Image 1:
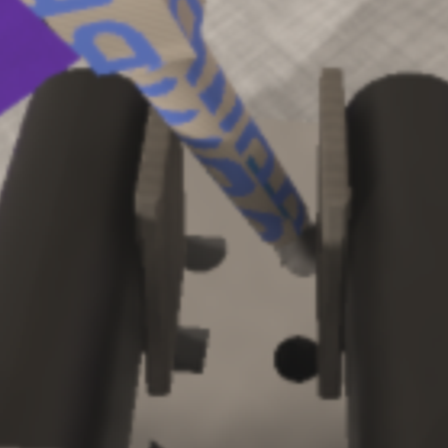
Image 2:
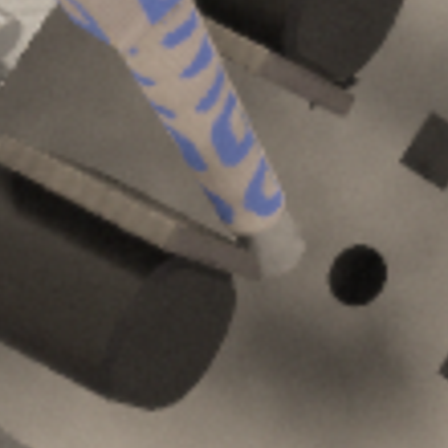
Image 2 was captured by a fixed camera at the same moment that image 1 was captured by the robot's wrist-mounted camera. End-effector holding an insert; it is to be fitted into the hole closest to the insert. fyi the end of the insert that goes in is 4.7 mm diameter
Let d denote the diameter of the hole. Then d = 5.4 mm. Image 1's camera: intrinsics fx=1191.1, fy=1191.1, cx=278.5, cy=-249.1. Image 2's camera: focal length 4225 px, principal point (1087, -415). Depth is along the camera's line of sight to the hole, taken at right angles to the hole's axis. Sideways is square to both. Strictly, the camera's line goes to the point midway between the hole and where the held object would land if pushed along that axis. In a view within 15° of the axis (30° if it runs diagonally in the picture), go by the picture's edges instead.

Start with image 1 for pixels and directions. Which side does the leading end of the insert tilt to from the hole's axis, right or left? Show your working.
Leading end at (307, 255)
30 mm back along its center line: (185, 83)
If it were straight, that would be at (305, 34)
The difference has a component of 119.6 px left
At about 11.43 px/mm, that's 119.6 / 11.43 = 10.5 mm
Its back end leans asin(10.5 / 30) = 20° that way, so its leading end points right
Answer: Right
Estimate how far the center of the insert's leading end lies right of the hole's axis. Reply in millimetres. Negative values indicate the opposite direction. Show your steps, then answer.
Leading end at (307, 255), hole at (298, 358)
Gap along the axis ≈ 17.1 mm
Pushed straight in, it lands at (309, 357)
Its miss has a component of 10.8 px right
Scale that way ≈ 9.24 px/mm
Offset = 10.8 / 9.24 = 1.2 mm
Answer: 1.2
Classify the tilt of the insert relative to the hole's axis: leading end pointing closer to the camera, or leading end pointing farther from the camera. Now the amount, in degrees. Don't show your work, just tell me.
7 degrees farther
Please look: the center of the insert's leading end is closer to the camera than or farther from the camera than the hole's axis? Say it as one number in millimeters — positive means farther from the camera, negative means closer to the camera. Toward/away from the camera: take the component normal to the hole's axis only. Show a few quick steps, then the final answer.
Image 1: leading end at (307, 255), hole at (298, 358)
Image 2: leading end at (276, 252), hole at (357, 275)
Let g be the gap along the axis, d the offset away from image 1's camera, and s the offset to the right in image 1
s ≈ 1.2 mm
In image 1 it looks 9.3 mm out along the axis: 0.54 g + 0.84 d - 0.01 s = 9.3
In image 2 it looks 6.9 mm out along the axis: 0.41 g - 0.91 d + 0.02 s = 6.9
Solving: g = 17.0 mm, d = 0.1 mm
Answer: 0.1
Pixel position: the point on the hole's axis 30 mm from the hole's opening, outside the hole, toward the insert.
(294, 169)
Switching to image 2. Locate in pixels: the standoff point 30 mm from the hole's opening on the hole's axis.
(220, 208)
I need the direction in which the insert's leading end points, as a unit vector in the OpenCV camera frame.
[0.14, 0.65, 0.74]
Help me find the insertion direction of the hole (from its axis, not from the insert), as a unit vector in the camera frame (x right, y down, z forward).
[0.21, 0.33, 0.92]
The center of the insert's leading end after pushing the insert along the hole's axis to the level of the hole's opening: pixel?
(352, 288)
